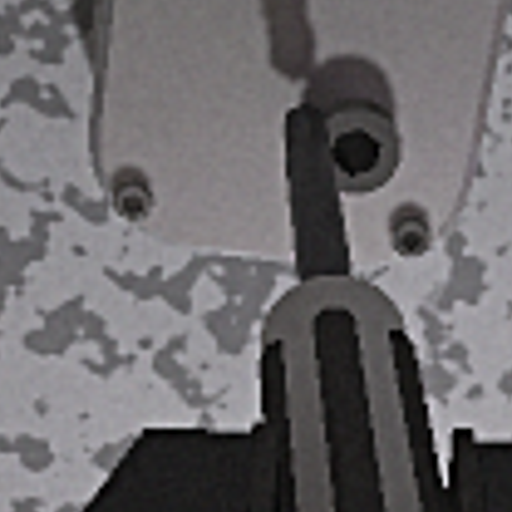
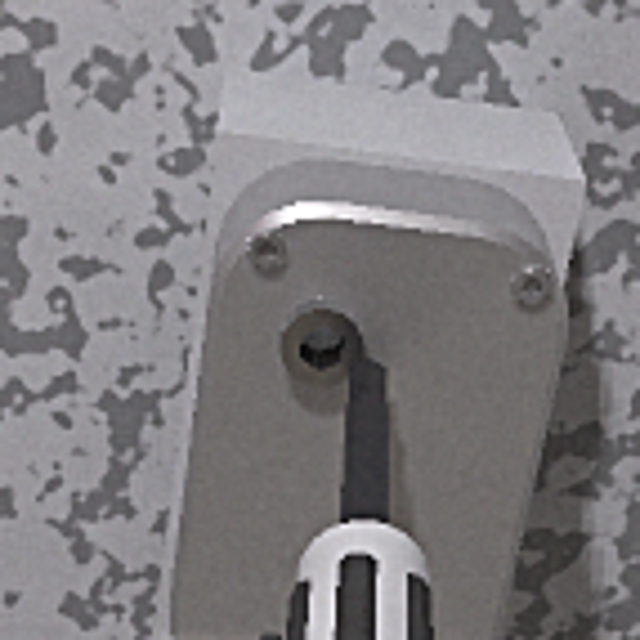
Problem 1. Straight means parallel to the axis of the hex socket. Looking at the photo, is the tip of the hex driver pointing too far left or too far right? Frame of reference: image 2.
It's pointing too far right.

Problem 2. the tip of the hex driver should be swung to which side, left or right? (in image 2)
left

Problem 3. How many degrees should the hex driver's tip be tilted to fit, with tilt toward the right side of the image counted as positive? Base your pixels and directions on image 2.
-2°

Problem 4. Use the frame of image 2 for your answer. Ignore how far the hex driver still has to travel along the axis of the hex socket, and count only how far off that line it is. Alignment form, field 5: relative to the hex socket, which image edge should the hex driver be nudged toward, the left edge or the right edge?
Left edge

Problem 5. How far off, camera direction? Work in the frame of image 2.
3.6 mm too far from the camera.

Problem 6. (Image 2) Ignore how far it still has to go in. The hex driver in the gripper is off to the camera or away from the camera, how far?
Away from the camera, 3.6 mm.

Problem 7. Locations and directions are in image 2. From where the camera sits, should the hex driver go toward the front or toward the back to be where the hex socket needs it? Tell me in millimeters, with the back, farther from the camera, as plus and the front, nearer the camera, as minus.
-3.6 mm
